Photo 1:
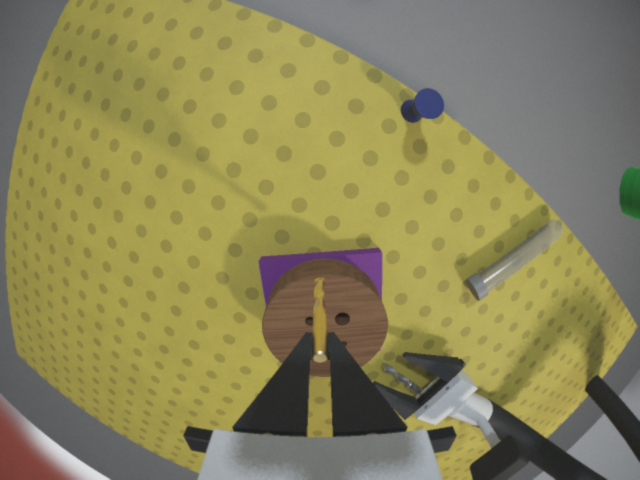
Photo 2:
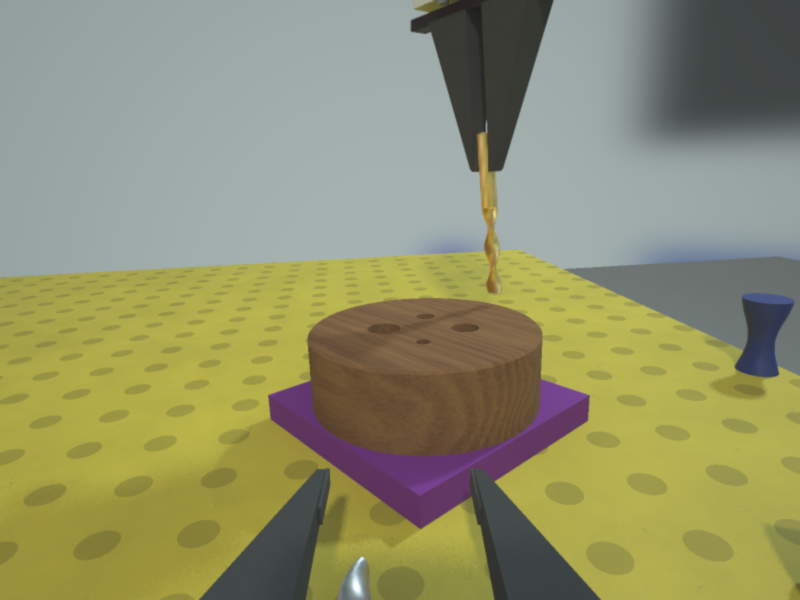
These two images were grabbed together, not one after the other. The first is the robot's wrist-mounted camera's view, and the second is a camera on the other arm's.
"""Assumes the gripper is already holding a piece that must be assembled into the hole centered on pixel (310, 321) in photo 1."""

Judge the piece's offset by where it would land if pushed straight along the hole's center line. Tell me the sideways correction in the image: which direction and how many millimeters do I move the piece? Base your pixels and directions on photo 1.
Left, 7 mm

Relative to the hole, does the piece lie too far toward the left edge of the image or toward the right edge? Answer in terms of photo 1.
It lies too far toward the right edge.

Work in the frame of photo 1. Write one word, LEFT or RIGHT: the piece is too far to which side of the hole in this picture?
RIGHT

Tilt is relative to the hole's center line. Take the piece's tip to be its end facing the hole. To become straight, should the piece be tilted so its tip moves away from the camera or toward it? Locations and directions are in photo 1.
It should be tilted so its tip moves away from the camera.

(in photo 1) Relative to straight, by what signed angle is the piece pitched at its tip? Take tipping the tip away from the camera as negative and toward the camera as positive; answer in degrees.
+5.6°

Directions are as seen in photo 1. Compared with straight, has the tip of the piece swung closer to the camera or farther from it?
closer

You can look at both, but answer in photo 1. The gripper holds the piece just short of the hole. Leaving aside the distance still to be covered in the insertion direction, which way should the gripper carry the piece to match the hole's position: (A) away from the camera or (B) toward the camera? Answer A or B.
A

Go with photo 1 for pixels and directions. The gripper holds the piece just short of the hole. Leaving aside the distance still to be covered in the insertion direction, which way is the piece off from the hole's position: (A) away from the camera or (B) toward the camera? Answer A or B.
B
